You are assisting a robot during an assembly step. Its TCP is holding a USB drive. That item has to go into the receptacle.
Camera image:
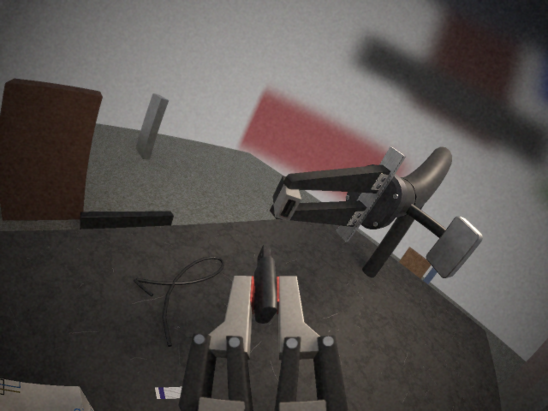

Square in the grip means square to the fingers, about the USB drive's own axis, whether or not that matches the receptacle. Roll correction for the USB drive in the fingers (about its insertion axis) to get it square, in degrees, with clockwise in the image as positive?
-20°
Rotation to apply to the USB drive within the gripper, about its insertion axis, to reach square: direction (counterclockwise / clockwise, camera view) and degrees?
counterclockwise, 20°
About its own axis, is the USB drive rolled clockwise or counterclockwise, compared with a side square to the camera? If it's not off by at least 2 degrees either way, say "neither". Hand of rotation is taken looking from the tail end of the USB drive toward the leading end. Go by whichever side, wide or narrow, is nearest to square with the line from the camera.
clockwise
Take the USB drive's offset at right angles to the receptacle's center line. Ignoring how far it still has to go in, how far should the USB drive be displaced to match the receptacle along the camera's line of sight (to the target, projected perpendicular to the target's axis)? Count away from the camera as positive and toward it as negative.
-21.9 mm
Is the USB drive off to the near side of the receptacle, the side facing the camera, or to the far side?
far
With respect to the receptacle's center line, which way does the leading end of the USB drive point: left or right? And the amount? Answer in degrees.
0 degrees
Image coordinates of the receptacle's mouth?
(288, 208)
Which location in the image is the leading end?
(263, 252)
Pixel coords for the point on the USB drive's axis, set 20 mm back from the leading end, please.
(264, 277)
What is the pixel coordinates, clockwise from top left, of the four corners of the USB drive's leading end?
(263, 244), (270, 246), (263, 259), (256, 257)
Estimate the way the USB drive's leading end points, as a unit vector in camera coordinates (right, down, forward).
[-0.06, -0.55, 0.84]
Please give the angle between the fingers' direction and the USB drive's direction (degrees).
7
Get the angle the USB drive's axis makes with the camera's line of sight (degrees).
44
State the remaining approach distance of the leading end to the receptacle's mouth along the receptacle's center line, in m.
0.0116 m
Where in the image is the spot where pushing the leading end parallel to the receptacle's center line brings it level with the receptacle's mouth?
(262, 239)
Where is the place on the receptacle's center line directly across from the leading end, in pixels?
(290, 220)
